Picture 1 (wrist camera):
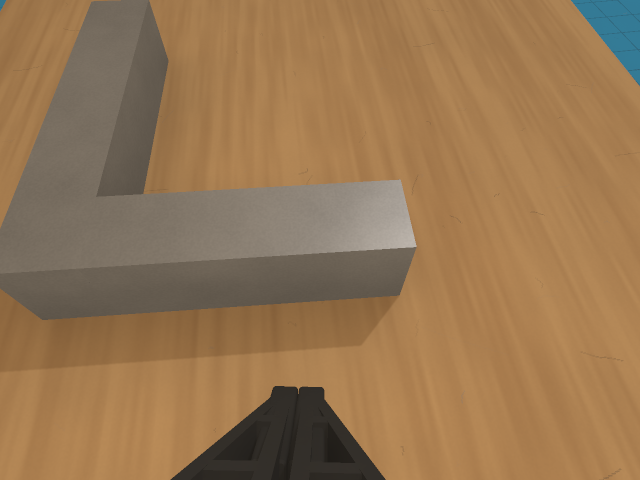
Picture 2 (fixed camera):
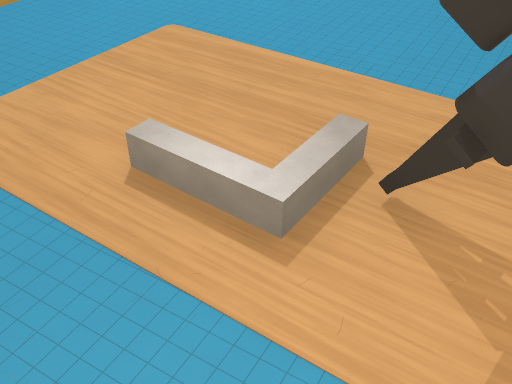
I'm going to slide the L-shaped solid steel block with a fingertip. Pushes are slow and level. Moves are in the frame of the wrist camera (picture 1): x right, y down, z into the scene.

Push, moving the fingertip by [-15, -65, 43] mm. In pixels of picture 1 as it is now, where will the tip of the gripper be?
[265, 190]

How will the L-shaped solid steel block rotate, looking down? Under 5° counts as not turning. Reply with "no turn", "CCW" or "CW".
CCW

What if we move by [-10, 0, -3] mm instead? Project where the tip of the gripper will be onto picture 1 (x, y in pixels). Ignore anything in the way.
[260, 409]
